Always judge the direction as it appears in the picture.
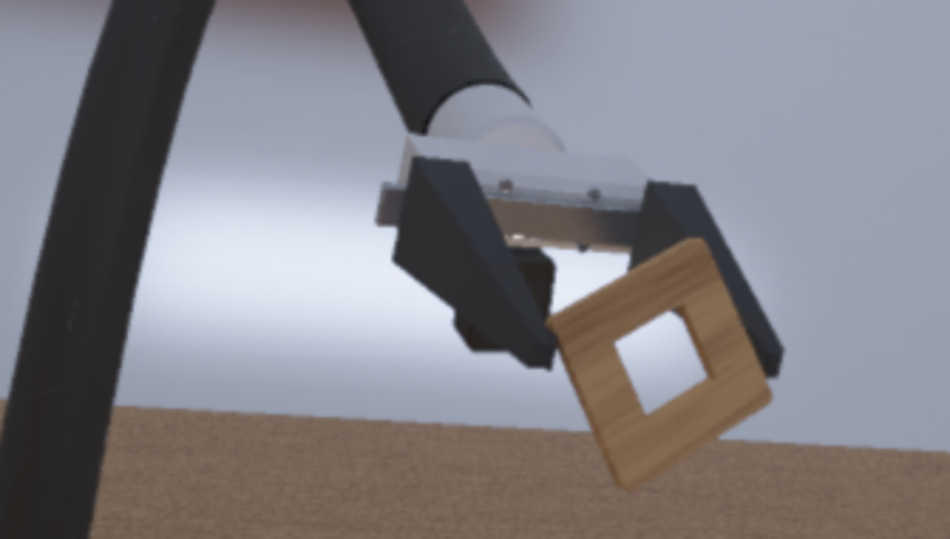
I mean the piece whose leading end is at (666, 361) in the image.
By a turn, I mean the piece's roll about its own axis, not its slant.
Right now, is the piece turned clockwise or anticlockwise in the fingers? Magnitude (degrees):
30 deg anticlockwise
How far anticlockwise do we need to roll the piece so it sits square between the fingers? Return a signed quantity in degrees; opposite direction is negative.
-30
